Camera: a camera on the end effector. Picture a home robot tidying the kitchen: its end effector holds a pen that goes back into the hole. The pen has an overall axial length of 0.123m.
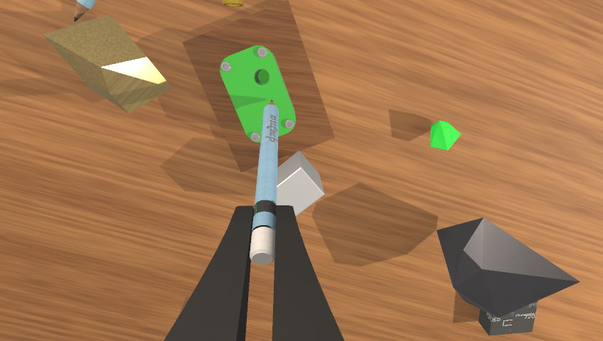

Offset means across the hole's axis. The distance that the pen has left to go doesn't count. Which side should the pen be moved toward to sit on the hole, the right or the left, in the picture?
left
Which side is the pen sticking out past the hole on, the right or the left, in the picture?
right
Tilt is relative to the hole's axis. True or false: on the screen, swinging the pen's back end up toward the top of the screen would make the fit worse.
False
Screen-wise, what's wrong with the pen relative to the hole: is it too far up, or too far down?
It's too far down on the screen.
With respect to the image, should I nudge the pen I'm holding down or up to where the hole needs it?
up
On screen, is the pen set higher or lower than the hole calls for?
lower
